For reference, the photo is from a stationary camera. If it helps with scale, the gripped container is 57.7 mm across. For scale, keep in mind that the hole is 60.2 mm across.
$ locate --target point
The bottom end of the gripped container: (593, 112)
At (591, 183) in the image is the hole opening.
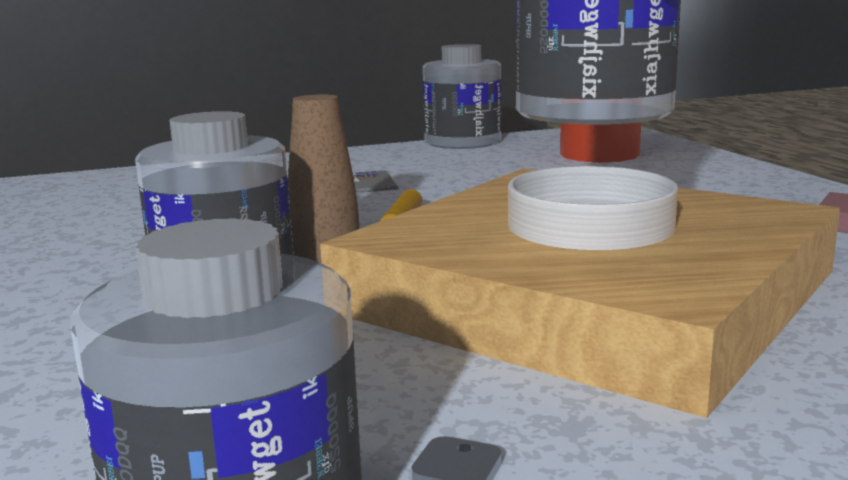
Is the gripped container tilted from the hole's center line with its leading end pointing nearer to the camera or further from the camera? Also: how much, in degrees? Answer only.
0.3 degrees nearer
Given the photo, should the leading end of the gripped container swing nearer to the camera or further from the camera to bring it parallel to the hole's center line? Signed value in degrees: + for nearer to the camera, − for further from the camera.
-0.3
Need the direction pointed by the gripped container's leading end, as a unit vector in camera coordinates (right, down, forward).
[0.03, 0.96, 0.29]
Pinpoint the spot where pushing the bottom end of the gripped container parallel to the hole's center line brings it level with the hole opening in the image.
(591, 183)
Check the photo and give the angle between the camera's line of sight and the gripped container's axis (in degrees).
81.4
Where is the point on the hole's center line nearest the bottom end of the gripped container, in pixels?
(593, 112)
